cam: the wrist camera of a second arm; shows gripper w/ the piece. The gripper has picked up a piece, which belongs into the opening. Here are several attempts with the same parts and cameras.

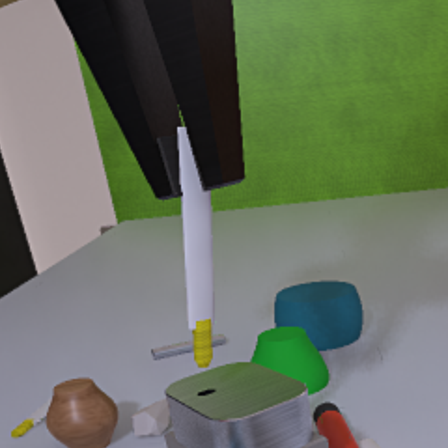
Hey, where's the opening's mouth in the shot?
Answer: (206, 392)

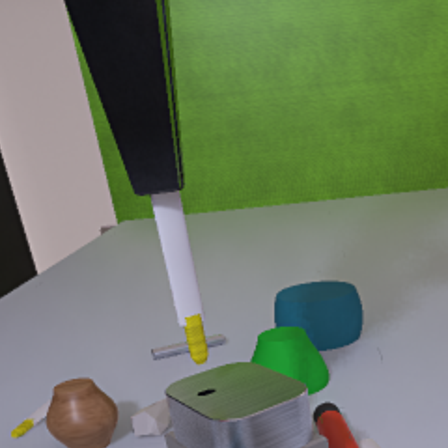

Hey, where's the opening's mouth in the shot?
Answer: (206, 392)
